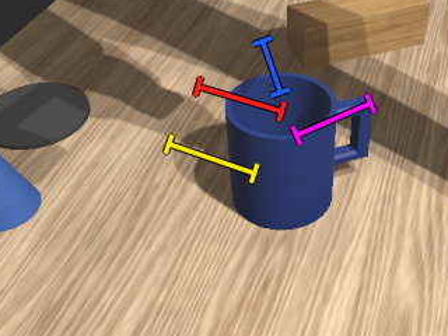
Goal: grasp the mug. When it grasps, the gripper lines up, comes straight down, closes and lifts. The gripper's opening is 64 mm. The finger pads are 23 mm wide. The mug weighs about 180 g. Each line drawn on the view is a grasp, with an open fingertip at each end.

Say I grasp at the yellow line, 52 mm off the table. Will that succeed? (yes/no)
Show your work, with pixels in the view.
Open fingertips: (168, 144) and (254, 173)
Way in: a finger hits the mug at (272, 136).
Answer: no
